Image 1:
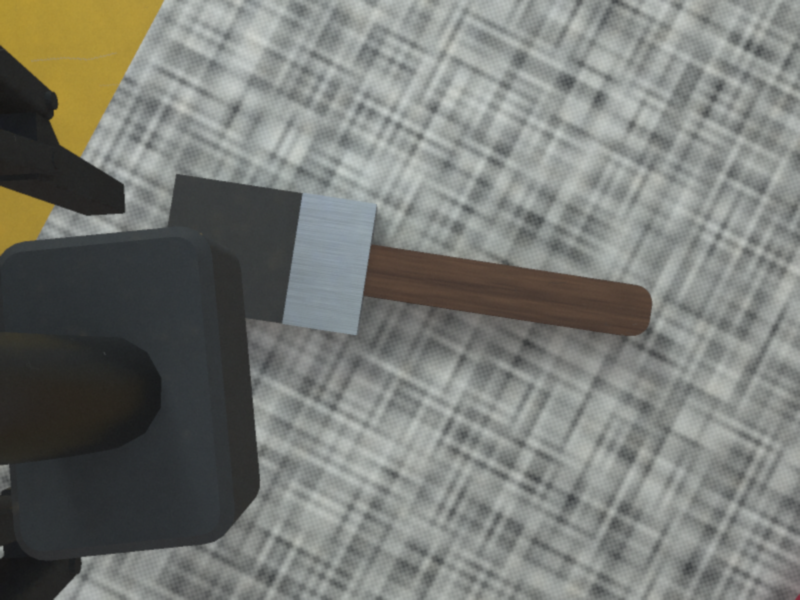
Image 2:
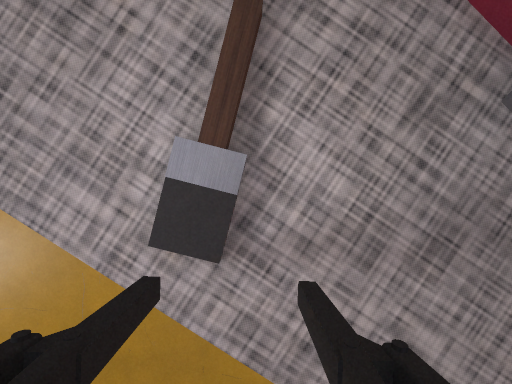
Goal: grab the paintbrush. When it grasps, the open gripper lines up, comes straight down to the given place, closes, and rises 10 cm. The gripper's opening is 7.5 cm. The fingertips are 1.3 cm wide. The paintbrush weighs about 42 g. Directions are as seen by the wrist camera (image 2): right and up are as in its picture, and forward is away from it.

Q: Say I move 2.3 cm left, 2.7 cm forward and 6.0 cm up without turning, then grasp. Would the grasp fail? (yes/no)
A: no
